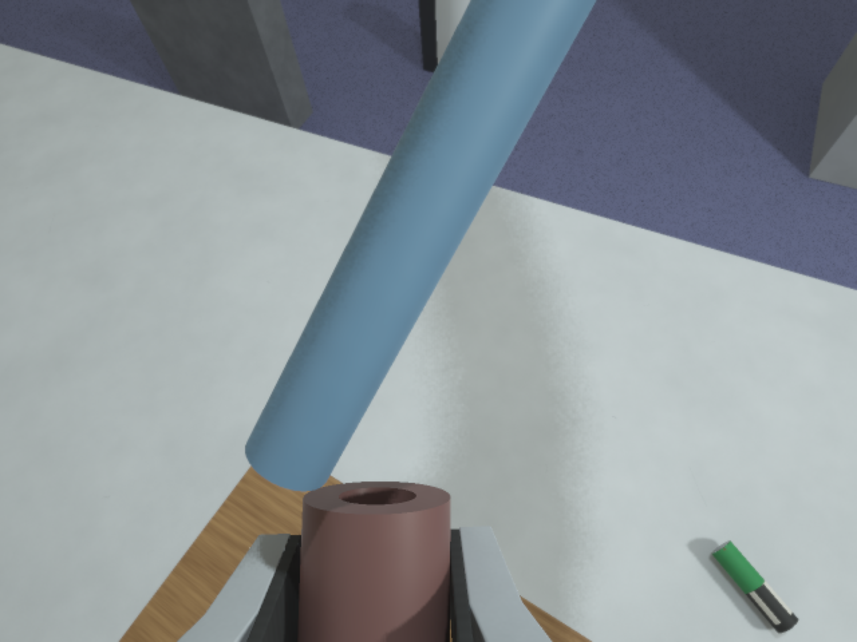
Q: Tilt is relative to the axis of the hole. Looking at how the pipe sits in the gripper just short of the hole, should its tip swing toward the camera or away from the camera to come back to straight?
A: Its tip should swing 25.2° toward the camera.
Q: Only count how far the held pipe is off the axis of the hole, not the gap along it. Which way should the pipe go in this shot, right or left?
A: It should go right.
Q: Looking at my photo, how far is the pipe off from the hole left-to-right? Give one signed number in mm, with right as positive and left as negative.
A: -13.8 mm
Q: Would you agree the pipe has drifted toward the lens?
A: Yes
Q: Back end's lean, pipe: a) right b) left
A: a
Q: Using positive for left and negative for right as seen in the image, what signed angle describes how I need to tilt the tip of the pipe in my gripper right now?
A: -24.4°
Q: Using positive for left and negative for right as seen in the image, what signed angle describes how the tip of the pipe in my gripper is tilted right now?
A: 24.4°
